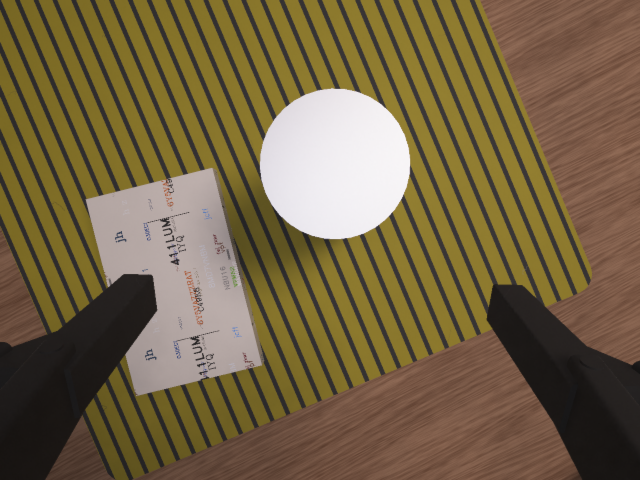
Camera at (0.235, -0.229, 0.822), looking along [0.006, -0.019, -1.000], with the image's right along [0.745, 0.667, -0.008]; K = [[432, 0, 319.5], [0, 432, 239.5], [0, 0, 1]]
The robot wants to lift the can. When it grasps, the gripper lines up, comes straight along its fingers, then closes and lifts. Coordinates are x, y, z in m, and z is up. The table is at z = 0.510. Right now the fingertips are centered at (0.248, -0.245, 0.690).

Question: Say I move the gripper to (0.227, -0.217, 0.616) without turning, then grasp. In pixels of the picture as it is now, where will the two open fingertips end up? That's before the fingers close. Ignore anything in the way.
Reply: (221, 199) and (436, 205)

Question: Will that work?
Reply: Yes.

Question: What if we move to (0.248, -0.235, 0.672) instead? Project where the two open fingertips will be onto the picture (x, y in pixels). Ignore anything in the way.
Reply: (194, 264) and (489, 272)

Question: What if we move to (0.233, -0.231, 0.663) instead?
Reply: (175, 228) and (454, 236)

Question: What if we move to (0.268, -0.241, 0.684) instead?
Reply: (215, 321) and (536, 331)

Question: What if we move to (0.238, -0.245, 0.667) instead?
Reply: (157, 264) and (443, 272)
